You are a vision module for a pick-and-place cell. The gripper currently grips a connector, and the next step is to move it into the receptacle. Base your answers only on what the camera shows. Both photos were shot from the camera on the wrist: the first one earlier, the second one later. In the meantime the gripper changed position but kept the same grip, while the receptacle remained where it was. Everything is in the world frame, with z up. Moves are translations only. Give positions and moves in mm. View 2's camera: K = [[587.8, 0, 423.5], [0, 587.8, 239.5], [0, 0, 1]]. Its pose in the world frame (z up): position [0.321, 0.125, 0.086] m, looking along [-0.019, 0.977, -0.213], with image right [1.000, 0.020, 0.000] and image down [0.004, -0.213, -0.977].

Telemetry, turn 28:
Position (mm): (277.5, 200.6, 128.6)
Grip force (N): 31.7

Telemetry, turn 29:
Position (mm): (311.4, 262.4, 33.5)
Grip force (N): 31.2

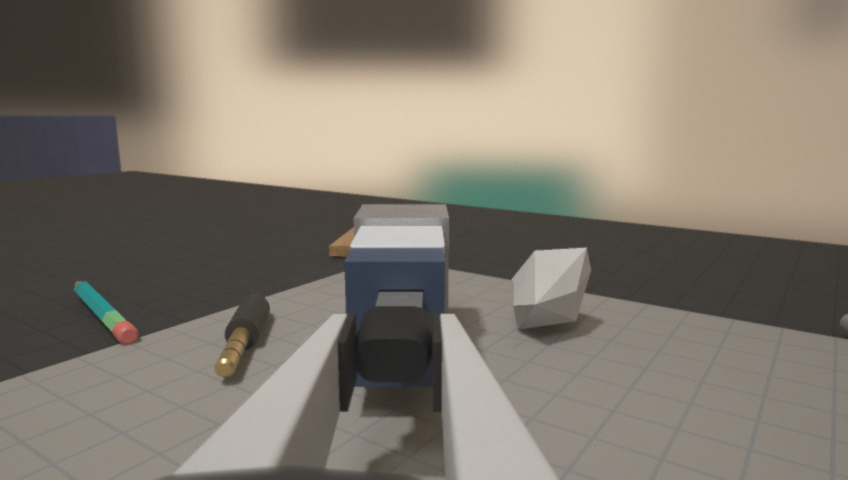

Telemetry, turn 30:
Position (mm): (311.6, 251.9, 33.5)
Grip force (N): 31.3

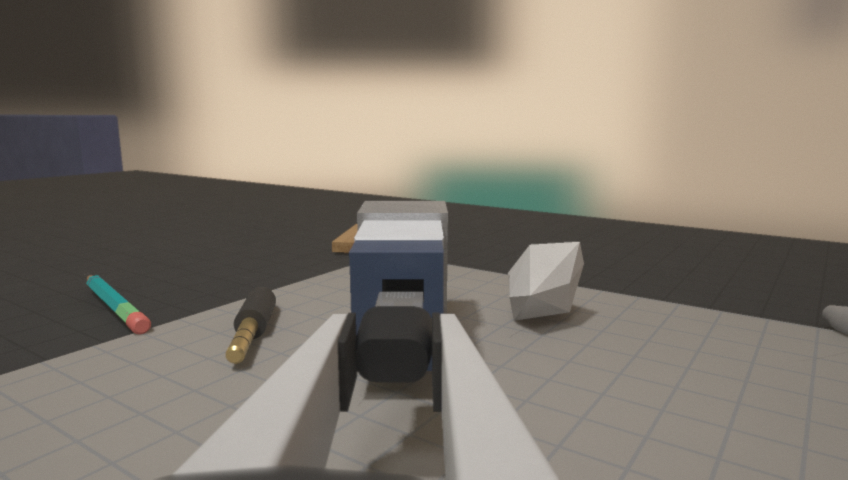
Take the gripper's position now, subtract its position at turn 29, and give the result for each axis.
(0.2, -10.5, 0.0)
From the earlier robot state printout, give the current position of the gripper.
(311.6, 251.9, 33.5)
